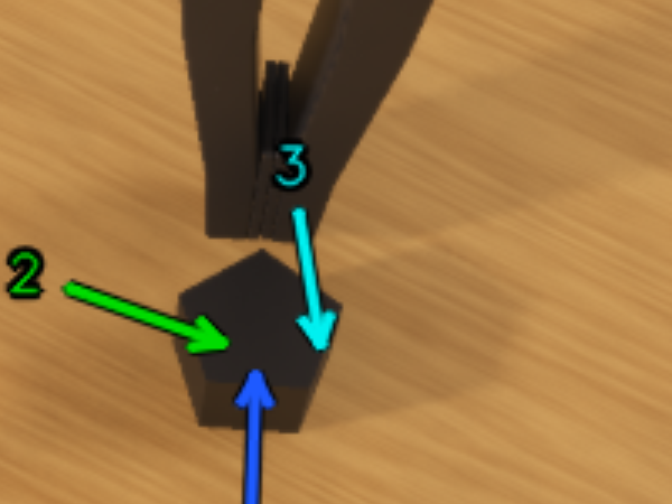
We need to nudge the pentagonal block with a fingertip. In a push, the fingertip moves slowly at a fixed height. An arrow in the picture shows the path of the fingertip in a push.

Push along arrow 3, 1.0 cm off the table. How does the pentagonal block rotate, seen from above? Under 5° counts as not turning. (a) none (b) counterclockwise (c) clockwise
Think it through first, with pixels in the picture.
The push goes from (298, 212) to (320, 344).
In the picture, it goes mostly down.
The center of mass is at (255, 346).
The push's line passes right of the center of mass.
Pushing down, right of the center of mass, turns it clockwise.
Answer: c
